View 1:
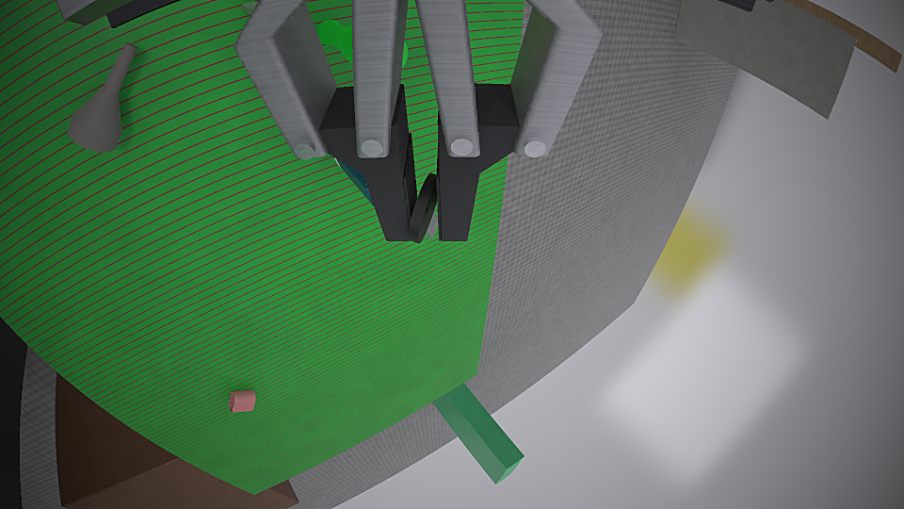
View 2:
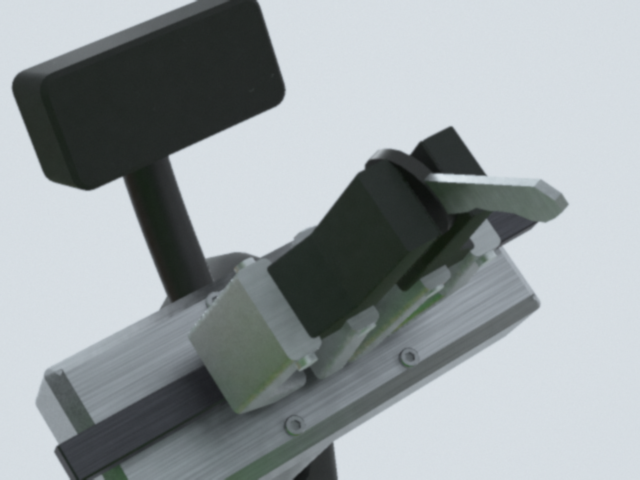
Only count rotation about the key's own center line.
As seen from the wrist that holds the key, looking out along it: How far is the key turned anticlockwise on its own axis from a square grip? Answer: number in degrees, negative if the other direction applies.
-18

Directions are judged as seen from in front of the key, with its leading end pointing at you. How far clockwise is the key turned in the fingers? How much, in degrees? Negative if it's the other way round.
-18

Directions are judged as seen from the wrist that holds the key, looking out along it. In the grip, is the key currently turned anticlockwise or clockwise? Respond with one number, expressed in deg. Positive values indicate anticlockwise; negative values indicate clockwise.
-18

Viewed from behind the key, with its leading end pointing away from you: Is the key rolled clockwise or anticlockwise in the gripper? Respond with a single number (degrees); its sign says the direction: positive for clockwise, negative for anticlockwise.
+18

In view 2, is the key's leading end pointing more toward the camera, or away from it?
Toward
